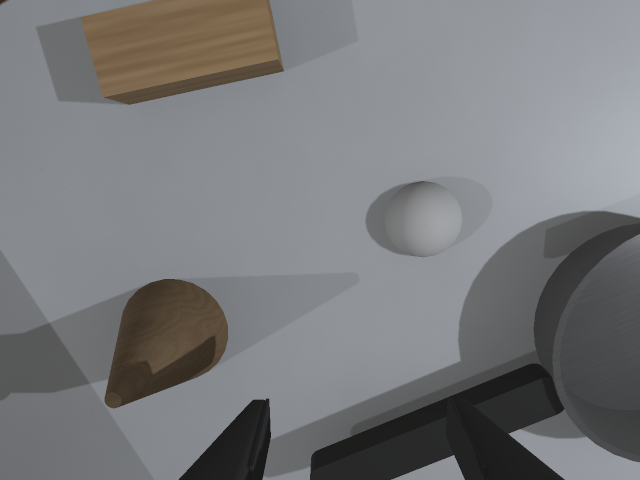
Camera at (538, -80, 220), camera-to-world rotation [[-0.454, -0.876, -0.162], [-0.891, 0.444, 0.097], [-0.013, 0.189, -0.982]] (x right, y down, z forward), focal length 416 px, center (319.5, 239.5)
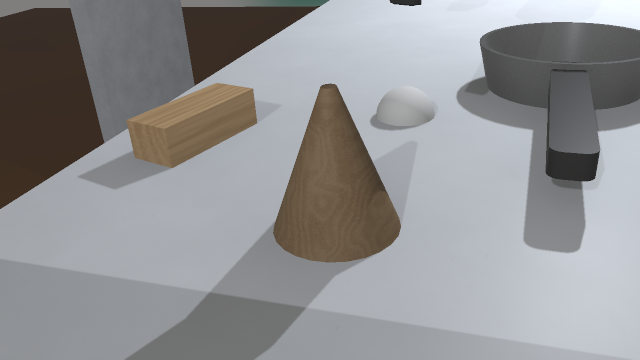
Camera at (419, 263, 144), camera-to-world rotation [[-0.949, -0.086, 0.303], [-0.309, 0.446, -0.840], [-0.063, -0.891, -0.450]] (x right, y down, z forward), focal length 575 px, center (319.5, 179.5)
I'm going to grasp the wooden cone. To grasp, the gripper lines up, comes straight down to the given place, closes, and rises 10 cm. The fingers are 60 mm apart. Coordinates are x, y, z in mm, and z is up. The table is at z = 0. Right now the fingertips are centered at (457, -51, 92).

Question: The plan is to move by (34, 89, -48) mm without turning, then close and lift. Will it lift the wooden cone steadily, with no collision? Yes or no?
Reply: Yes
